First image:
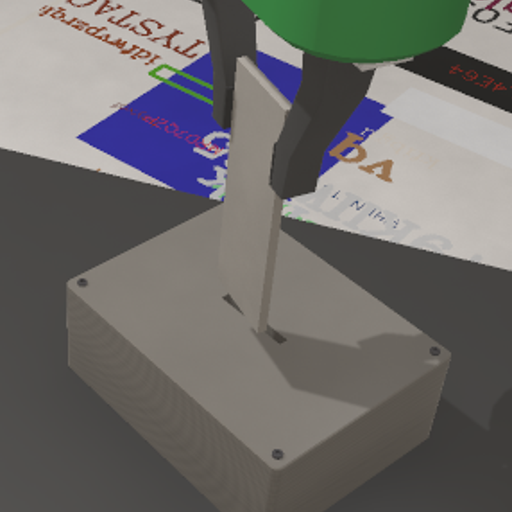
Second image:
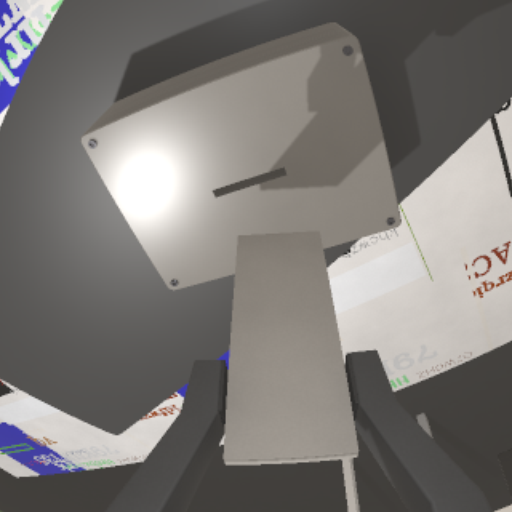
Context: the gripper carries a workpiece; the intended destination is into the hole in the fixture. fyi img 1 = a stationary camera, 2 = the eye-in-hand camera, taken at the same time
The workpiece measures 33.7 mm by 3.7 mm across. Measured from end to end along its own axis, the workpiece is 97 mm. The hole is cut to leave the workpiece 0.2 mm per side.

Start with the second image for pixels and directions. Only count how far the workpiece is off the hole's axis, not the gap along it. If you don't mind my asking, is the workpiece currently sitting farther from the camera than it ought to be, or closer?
farther

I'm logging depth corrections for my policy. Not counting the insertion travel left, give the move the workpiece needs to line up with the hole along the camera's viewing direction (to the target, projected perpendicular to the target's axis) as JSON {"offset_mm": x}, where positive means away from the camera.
{"offset_mm": -13}

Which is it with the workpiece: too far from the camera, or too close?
Too far from the camera, 13 mm.

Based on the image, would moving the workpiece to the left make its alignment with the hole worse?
No

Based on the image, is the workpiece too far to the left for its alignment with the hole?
No

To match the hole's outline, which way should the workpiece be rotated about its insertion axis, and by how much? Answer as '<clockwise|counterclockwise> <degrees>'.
counterclockwise 15.8
